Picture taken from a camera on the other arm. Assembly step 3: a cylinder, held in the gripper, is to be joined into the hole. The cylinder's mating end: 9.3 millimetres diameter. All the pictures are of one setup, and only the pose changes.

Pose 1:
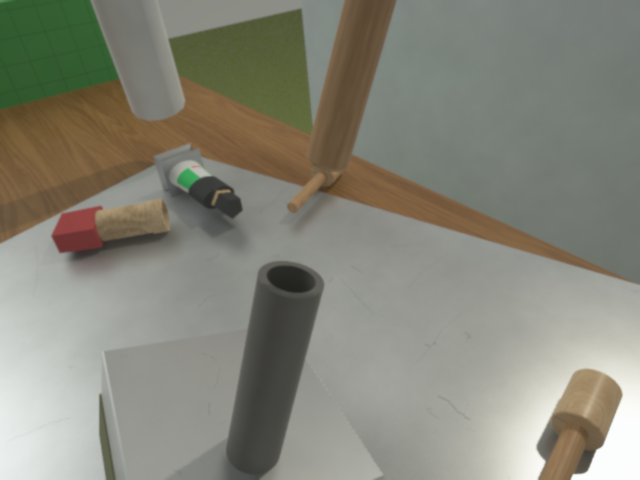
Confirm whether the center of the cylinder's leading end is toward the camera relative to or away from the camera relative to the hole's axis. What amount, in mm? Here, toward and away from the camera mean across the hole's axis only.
Toward, 0.1 mm

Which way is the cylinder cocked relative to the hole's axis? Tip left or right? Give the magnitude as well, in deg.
Left, 2 deg
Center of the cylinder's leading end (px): (326, 165)
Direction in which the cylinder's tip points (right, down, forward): [-0.25, 0.87, 0.43]

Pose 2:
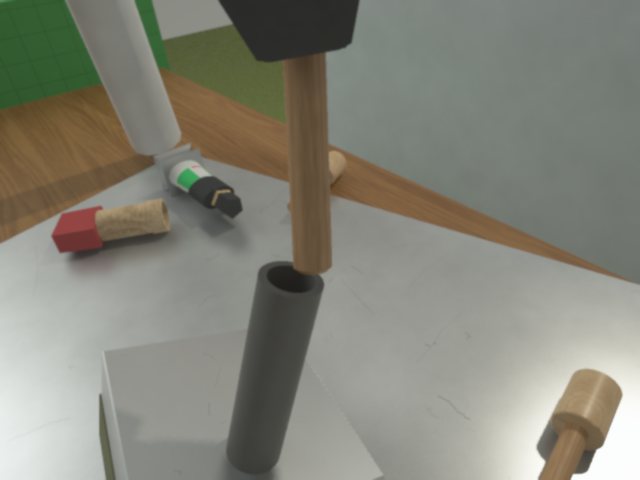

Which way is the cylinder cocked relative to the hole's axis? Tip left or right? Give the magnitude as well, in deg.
Right, 15 deg
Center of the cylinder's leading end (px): (313, 270)
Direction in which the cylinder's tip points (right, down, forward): [0.03, 0.97, 0.24]

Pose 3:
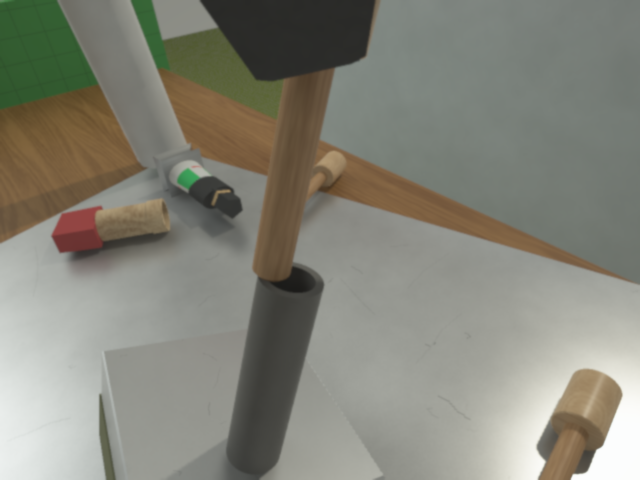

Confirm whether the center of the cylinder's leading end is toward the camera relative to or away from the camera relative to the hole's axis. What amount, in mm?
Away, 0.1 mm

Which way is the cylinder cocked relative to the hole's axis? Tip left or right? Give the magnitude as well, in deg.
0 deg
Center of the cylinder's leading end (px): (270, 273)
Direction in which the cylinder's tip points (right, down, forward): [-0.21, 0.86, 0.47]

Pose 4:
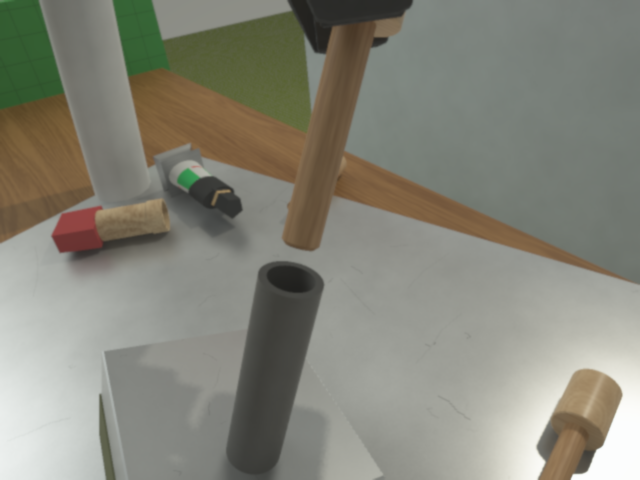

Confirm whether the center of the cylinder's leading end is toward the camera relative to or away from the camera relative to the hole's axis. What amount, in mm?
Away, 1.6 mm

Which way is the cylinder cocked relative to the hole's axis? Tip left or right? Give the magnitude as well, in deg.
Left, 2 deg
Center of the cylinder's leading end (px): (299, 246)
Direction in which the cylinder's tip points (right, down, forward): [-0.25, 0.96, 0.16]

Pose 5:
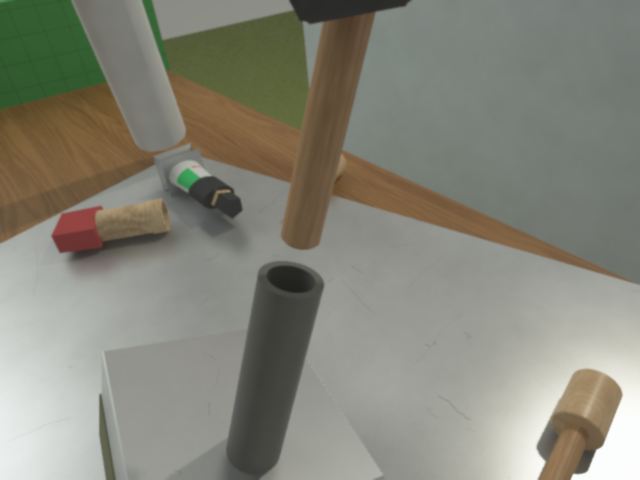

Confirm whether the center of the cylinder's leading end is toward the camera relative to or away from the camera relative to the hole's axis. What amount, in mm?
0.0 mm

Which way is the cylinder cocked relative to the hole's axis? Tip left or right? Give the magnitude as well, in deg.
0 deg
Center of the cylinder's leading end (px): (299, 242)
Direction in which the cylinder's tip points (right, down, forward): [-0.21, 0.87, 0.44]

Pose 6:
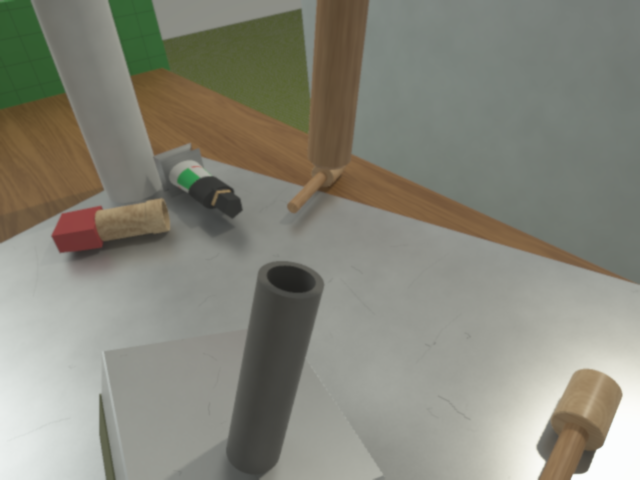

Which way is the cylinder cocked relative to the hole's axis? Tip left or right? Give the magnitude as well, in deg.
Right, 8 deg
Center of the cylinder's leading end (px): (328, 162)
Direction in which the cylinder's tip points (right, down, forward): [-0.07, 0.83, 0.56]

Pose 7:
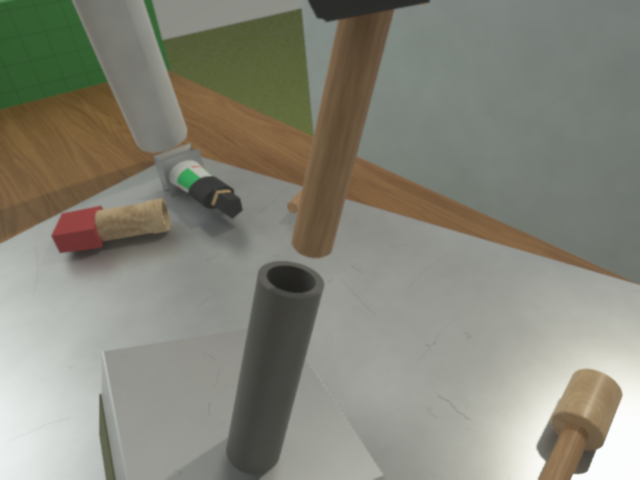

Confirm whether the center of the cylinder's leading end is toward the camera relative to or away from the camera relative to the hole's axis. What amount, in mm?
Toward, 4.6 mm

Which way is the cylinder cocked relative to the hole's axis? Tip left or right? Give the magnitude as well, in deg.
0 deg
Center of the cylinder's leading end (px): (310, 250)
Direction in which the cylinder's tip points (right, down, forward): [-0.21, 0.87, 0.44]

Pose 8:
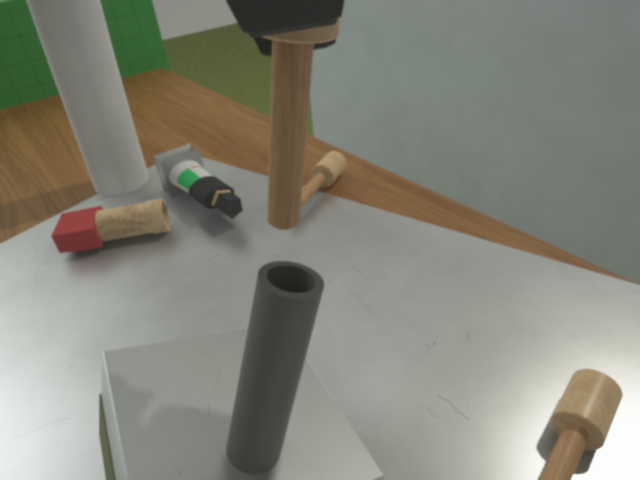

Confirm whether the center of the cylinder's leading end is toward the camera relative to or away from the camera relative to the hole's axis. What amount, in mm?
Away, 25.6 mm

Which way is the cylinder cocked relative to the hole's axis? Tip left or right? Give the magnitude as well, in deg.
Right, 6 deg
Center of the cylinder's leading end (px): (283, 222)
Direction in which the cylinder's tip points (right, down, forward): [-0.09, 0.79, 0.61]
